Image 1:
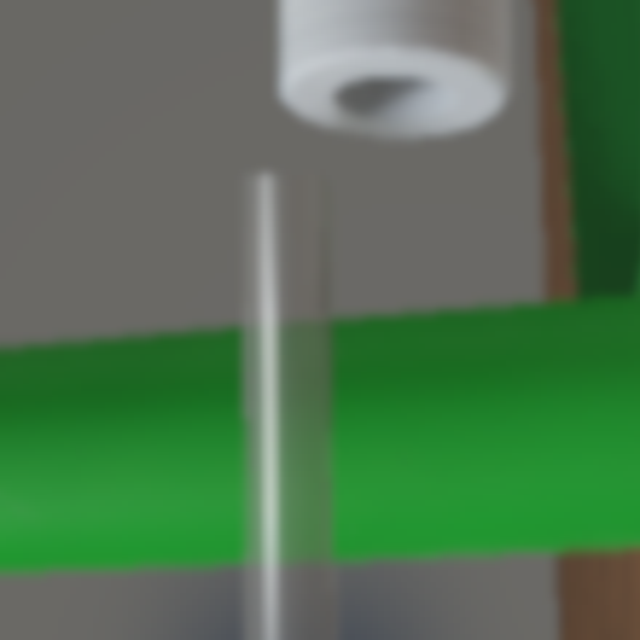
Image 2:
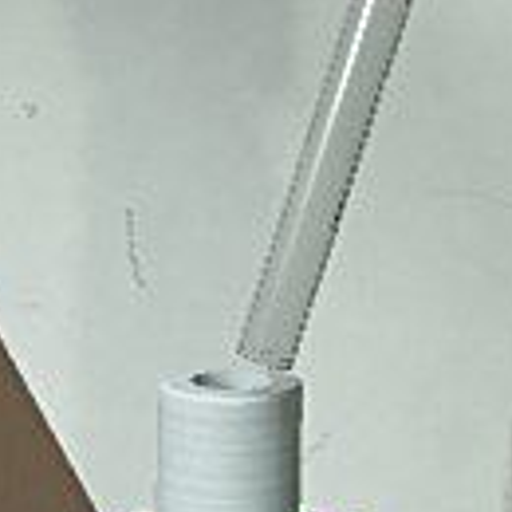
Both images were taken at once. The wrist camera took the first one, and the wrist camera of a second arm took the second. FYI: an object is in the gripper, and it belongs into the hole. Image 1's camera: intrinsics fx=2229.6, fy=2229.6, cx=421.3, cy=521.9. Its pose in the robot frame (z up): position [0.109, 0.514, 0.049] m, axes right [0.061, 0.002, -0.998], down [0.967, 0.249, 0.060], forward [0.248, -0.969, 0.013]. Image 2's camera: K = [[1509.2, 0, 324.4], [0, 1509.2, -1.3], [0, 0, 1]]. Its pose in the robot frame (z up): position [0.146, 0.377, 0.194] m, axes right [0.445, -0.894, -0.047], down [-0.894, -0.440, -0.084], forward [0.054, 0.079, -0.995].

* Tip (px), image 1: (286, 176)
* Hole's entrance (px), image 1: (394, 98)
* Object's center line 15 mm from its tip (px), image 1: (288, 424)
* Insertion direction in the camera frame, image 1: [0.01, -0.98, 0.18]
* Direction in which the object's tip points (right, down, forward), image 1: [0.00, -0.99, -0.11]
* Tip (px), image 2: (264, 358)
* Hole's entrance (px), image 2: (231, 380)
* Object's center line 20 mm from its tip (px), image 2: (334, 144)
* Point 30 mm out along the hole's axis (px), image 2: (239, 58)
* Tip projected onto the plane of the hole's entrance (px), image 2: (263, 399)
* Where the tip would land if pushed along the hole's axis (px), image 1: (288, 119)

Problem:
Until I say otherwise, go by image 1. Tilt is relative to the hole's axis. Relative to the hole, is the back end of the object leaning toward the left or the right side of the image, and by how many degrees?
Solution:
Toward the right side, 1.7 degrees

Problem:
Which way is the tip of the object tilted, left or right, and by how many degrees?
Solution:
Left, 1.7 degrees

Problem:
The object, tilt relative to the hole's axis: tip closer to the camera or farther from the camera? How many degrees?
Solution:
16.7 degrees closer

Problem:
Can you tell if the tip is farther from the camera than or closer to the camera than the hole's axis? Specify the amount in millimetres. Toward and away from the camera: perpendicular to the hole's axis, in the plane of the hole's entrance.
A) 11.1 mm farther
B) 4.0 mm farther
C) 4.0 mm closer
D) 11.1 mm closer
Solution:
B

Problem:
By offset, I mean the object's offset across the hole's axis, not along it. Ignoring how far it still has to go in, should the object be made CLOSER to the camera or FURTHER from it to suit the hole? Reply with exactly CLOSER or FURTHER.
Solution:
CLOSER

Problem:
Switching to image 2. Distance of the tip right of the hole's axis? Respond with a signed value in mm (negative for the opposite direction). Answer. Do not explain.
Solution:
2.9

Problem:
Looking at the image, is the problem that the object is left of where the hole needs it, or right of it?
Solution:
It's right of it.

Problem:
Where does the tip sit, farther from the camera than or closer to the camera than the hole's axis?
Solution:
Closer
